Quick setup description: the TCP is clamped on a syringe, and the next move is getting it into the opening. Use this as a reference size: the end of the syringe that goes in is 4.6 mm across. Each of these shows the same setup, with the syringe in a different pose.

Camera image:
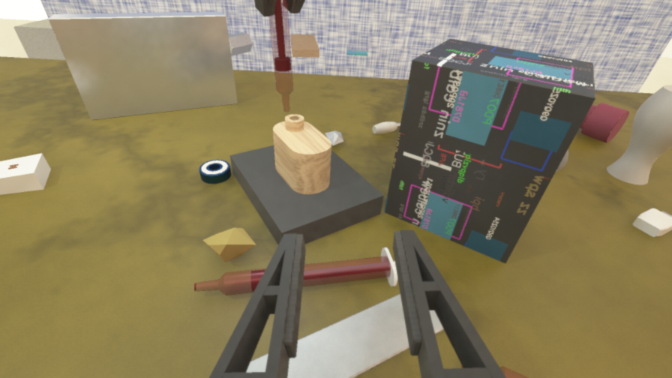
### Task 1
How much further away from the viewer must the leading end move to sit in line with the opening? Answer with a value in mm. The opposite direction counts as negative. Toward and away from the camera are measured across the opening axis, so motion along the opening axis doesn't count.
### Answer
-8
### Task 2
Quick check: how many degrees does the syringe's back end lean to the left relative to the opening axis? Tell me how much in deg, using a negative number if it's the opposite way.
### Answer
2.5
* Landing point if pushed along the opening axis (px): [286, 112]
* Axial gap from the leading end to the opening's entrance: 1 mm

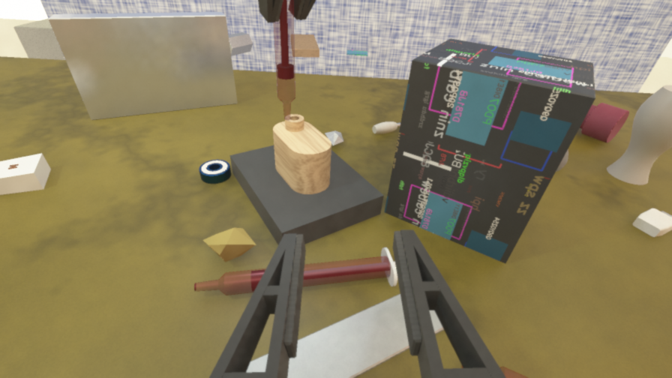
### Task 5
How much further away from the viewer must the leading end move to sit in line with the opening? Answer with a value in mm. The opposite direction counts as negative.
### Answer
1
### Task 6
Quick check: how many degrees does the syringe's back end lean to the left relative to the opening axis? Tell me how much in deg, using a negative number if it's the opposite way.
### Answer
0.0
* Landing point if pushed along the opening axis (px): [287, 119]
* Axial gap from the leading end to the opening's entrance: 0 mm
